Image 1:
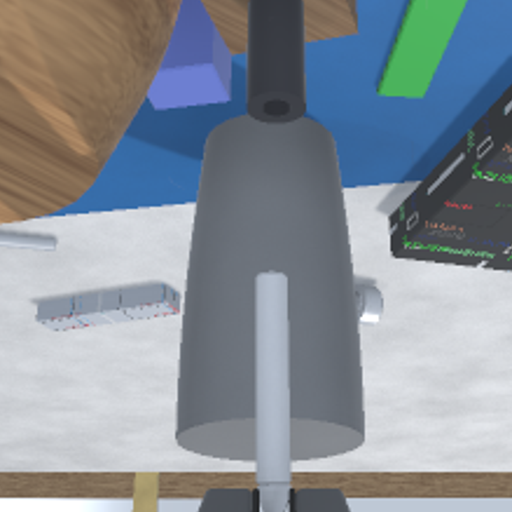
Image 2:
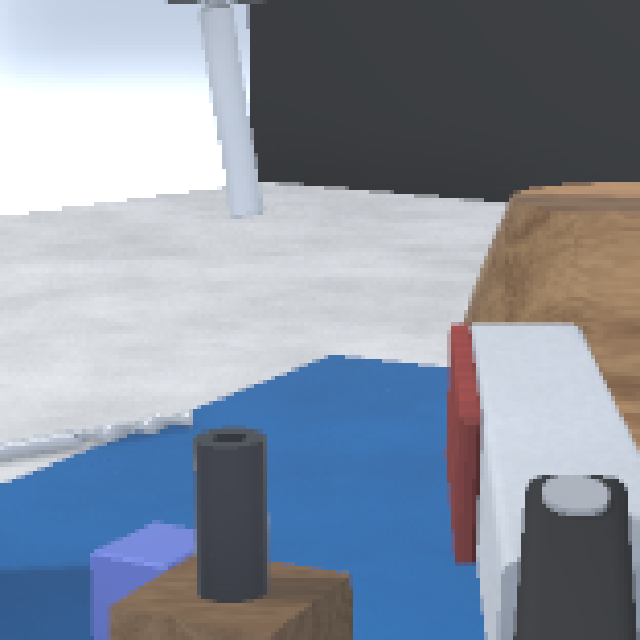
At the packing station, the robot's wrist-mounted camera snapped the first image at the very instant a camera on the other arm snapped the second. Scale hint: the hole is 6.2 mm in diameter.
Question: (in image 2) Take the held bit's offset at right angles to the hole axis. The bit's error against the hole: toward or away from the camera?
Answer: Toward
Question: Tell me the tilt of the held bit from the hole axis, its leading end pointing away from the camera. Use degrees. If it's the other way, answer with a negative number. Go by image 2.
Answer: -7
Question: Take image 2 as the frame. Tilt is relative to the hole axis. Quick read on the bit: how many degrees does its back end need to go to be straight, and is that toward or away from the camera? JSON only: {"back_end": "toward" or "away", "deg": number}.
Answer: {"back_end": "toward", "deg": 7}
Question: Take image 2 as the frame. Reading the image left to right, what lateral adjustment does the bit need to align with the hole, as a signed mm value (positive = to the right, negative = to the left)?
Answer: -4 mm
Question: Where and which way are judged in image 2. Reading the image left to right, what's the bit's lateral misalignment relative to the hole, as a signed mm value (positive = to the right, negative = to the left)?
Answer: +4 mm
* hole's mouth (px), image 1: (276, 108)
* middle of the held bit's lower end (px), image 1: (271, 274)
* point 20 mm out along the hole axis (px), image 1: (276, 194)
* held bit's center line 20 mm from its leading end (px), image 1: (272, 388)
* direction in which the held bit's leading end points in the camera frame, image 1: [-0.01, -0.93, 0.38]
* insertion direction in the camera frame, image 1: [0.00, -0.84, 0.54]
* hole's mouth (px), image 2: (229, 437)
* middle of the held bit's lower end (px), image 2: (247, 216)
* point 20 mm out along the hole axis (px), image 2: (227, 322)
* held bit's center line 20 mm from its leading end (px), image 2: (229, 98)
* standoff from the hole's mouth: 0.038 m
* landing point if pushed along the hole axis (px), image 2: (251, 440)
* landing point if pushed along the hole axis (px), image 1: (271, 96)
